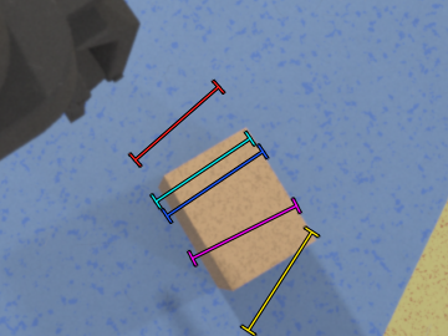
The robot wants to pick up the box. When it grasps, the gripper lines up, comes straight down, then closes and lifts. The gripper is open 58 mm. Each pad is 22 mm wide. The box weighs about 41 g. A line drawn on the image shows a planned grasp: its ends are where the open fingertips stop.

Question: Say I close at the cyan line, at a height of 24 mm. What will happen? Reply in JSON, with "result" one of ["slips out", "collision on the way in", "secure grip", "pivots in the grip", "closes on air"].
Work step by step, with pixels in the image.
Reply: Open fingertips: (156, 201) and (250, 138)
Way in: clear.
The fingers overlap it by 36 mm from their tips.
Width at the pads: 45 mm
Once gripped, the pads press on it head-on.
Weight: about 41 g
Center of mass: (231, 211), 26 mm horizontally from the middle of where it's gripped
The pads can hold that.
Answer: {"result": "secure grip"}
